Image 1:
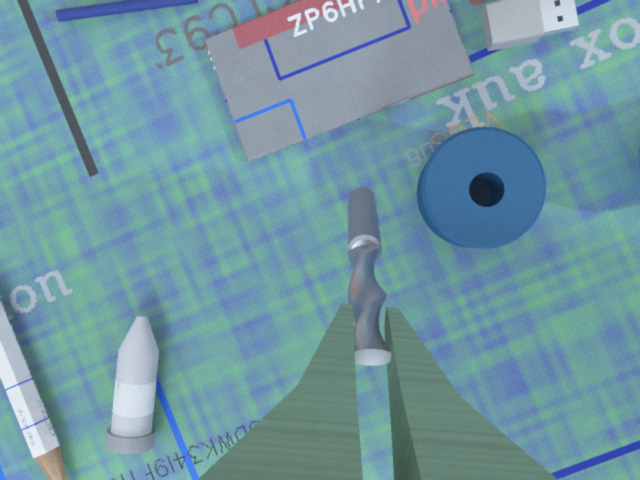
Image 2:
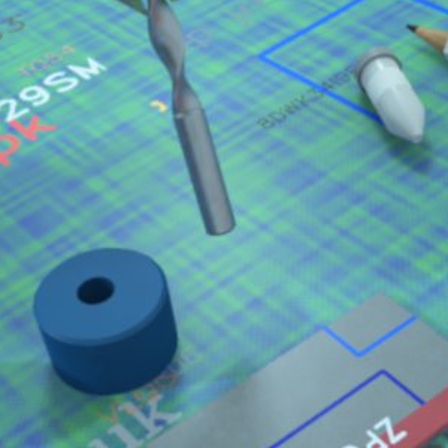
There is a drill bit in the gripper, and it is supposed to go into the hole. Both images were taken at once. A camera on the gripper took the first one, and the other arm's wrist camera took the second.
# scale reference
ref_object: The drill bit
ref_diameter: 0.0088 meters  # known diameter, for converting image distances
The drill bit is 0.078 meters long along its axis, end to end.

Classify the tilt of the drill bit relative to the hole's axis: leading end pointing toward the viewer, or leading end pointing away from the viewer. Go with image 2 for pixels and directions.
toward
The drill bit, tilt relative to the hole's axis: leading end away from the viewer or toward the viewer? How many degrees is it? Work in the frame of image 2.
25.9 degrees toward
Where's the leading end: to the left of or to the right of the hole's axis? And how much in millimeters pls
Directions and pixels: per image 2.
38 mm right
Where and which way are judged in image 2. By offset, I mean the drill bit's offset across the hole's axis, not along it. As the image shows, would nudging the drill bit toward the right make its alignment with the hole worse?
Yes
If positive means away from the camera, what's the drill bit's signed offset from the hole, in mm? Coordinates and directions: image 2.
+7 mm
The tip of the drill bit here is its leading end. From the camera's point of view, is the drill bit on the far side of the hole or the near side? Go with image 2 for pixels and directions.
The far side
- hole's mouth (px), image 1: (486, 189)
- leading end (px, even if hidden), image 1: (361, 199)
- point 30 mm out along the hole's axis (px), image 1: (508, 179)
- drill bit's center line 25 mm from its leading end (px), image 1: (363, 234)
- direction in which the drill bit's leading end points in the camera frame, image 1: [0.04, -0.45, 0.89]
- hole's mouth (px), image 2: (95, 290)
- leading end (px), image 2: (221, 231)
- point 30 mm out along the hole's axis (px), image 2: (71, 208)
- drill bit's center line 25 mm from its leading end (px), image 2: (197, 145)
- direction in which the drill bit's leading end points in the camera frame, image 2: [0.28, 0.89, 0.37]
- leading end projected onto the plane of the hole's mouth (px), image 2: (223, 246)
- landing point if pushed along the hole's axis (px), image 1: (362, 200)
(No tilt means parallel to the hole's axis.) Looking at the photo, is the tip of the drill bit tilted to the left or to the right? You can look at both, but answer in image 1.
To the left.
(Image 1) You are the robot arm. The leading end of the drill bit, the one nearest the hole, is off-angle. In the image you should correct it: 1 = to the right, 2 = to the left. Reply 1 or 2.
1
